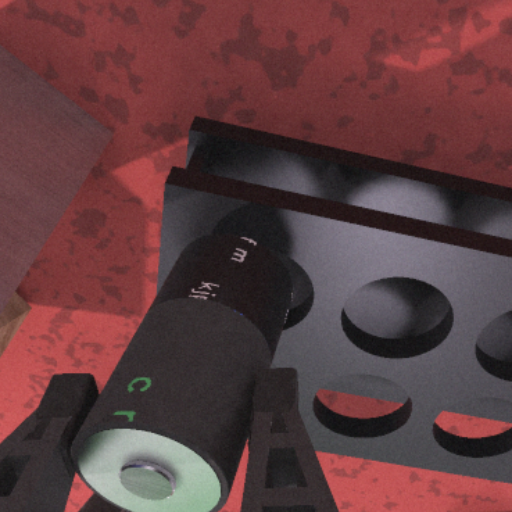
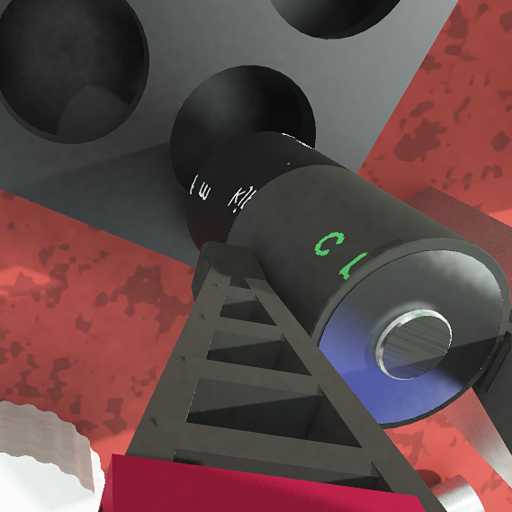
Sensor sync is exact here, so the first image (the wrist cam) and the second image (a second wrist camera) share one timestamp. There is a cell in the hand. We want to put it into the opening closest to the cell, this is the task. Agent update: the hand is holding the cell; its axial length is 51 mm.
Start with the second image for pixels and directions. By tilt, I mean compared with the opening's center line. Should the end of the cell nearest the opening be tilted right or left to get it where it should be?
right
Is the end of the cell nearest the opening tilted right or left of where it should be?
left
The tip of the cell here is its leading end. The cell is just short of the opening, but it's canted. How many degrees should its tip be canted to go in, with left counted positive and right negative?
-6°
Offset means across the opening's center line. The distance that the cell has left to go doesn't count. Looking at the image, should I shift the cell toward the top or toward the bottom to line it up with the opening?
Shift it toward the top of the image.
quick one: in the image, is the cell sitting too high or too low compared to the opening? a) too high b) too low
b
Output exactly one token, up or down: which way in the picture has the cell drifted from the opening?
down
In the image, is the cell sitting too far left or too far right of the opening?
Right
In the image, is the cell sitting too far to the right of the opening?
Yes
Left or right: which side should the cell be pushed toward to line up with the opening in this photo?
left
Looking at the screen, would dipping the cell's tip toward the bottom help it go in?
Yes
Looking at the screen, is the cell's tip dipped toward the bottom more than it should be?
No
